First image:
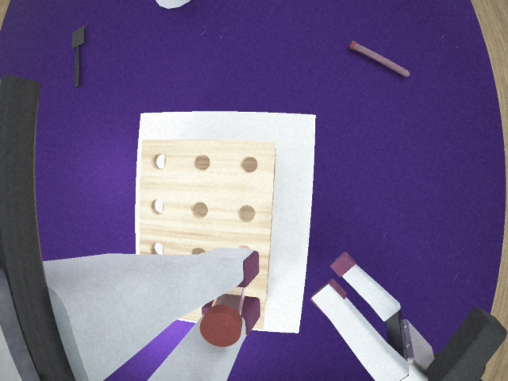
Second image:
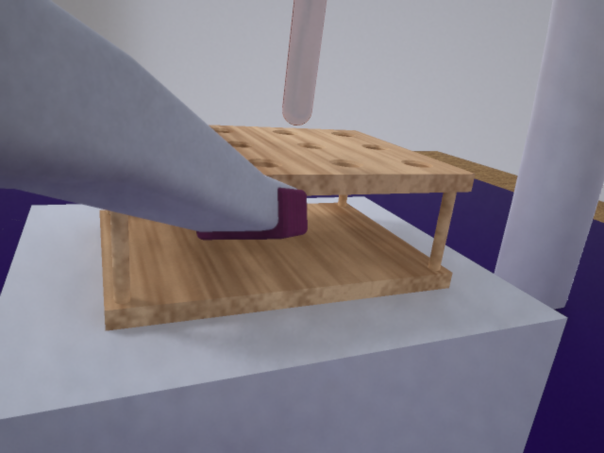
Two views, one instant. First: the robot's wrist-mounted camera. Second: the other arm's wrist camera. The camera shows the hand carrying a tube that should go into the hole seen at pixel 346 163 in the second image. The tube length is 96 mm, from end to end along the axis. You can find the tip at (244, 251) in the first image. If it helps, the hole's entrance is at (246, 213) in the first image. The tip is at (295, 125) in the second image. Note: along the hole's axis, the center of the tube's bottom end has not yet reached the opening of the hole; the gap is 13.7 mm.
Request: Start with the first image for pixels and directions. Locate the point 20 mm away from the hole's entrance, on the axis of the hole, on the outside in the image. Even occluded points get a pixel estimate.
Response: (242, 217)
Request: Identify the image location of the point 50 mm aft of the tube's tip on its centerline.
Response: (235, 278)
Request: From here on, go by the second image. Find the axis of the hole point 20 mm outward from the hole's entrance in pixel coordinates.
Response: (353, 109)
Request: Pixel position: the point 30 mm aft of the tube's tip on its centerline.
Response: (306, 32)
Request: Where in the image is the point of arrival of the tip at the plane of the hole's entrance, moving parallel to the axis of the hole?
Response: (291, 163)
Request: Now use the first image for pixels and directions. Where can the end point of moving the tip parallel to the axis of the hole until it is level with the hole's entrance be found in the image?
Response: (246, 246)
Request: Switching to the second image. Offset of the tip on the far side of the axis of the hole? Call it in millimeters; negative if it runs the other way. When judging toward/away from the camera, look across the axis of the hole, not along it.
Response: -10.8
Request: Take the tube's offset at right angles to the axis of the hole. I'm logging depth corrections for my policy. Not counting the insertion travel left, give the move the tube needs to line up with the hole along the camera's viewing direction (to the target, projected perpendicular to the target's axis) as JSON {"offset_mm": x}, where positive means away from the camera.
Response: {"offset_mm": 10.8}
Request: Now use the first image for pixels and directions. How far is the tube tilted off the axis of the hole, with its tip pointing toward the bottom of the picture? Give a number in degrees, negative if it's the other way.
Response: 0
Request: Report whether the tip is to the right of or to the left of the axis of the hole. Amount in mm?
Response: Left, 0.2 mm
